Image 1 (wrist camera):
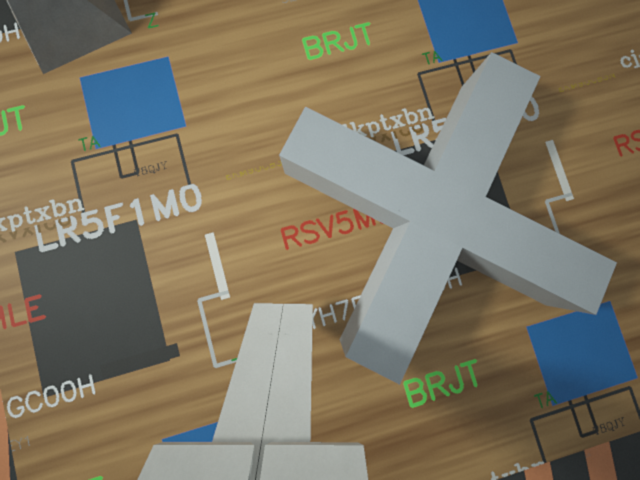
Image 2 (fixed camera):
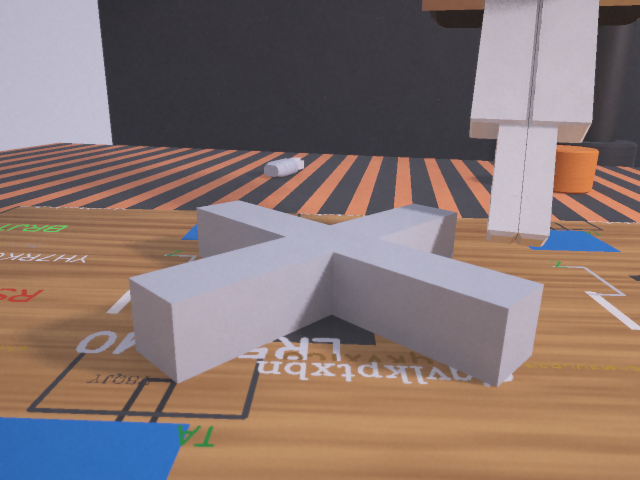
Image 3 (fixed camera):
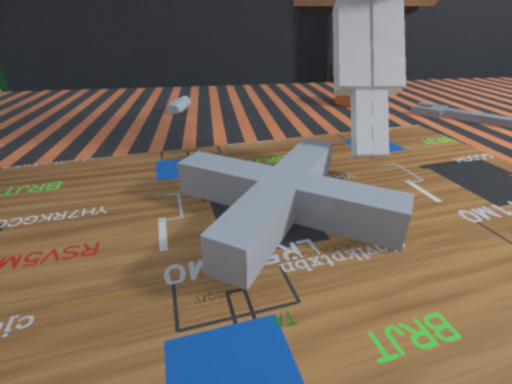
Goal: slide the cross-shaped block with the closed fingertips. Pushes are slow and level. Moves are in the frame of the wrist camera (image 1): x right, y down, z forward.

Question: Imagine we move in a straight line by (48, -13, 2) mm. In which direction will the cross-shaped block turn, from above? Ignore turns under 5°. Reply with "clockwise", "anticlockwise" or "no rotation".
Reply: anticlockwise

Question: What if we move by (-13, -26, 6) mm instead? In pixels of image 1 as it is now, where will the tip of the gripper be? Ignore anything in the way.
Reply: (253, 243)

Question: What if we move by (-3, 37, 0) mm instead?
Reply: (276, 413)
